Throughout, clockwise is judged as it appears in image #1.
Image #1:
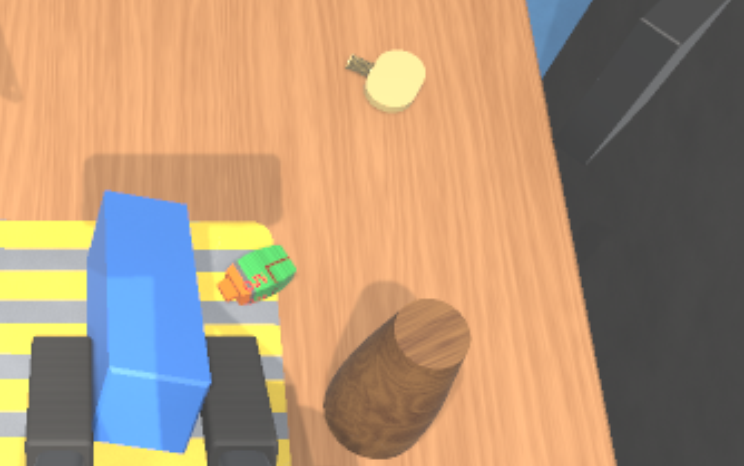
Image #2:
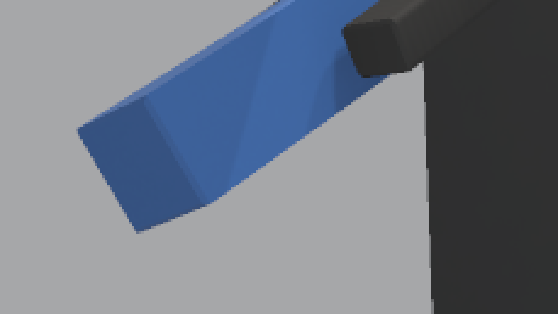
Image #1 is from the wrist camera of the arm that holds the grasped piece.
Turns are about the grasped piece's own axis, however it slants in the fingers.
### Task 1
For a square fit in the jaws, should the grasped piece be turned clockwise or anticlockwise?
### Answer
Anticlockwise
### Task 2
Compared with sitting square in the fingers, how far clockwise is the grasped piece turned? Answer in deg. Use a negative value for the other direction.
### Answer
12
